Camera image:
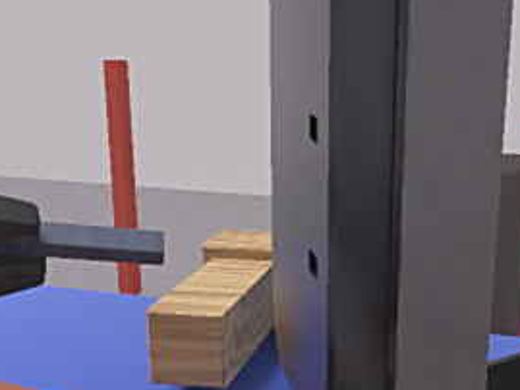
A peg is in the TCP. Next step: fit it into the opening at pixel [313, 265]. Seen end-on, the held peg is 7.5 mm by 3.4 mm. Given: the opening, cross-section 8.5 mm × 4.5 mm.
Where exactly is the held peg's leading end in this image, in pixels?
(164, 248)
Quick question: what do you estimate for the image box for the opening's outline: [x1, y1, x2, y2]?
[308, 247, 317, 282]
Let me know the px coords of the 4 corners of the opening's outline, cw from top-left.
(308, 247), (317, 258), (317, 282), (308, 271)
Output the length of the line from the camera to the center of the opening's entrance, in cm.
16.7 cm
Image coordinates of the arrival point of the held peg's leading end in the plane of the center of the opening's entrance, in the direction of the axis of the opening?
(292, 244)
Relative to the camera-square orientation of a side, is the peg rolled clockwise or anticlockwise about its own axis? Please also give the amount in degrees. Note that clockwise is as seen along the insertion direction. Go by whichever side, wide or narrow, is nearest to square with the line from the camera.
clockwise, 35.8°
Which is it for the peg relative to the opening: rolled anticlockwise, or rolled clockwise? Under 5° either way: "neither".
clockwise
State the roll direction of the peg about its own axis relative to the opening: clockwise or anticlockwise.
clockwise
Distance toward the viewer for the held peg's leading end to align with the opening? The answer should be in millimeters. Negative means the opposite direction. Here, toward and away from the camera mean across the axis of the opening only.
+21.9
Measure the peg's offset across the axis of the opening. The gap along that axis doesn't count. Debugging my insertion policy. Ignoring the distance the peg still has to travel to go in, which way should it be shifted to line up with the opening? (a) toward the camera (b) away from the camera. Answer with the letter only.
a
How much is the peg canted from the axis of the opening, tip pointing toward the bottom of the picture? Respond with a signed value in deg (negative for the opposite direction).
+6.2
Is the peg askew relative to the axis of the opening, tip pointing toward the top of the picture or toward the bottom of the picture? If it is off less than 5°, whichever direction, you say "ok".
down
